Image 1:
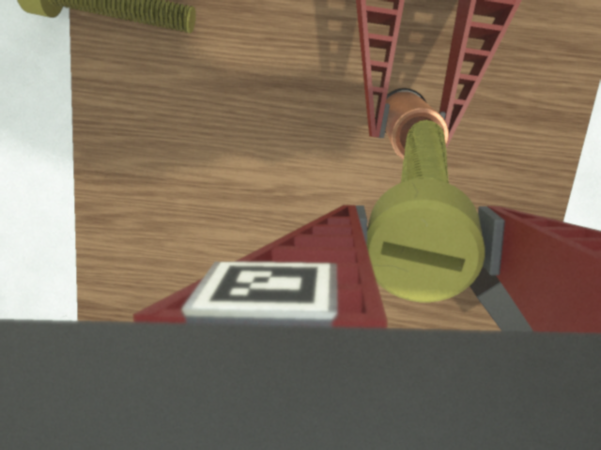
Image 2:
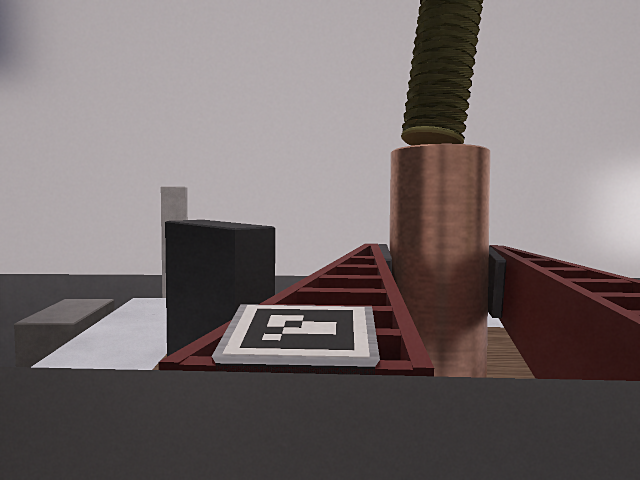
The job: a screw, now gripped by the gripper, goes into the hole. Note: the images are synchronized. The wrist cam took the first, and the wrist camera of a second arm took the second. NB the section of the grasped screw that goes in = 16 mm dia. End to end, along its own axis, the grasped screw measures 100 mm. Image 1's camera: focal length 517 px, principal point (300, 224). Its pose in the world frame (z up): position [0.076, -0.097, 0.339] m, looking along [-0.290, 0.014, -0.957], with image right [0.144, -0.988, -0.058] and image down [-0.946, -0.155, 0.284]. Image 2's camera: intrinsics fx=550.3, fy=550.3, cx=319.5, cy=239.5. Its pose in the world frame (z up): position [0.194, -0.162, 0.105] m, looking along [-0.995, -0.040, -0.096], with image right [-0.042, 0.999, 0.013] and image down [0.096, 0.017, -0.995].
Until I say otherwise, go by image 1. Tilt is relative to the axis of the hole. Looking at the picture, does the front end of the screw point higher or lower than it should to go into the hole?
higher
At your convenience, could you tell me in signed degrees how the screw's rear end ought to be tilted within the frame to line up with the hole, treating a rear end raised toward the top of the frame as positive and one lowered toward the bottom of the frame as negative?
+6°
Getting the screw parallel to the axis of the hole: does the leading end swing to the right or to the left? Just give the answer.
left
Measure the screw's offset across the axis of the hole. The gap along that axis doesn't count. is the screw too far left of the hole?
no
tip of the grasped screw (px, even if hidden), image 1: (425, 138)
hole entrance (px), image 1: (420, 136)
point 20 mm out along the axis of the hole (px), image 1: (427, 147)
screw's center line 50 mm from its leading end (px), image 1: (424, 182)
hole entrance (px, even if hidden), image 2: (439, 151)
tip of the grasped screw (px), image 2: (431, 141)
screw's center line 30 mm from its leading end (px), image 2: (447, 27)
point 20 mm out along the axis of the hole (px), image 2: (440, 69)
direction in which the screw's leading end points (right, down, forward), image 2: [-0.16, 0.98, -0.10]
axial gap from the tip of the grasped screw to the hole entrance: 2.3 mm
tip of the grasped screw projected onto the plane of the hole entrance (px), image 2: (431, 150)
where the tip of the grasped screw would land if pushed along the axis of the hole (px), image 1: (424, 136)
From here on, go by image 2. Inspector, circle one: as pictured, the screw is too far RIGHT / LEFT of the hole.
Left
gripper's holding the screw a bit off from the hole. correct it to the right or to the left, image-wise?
to the right
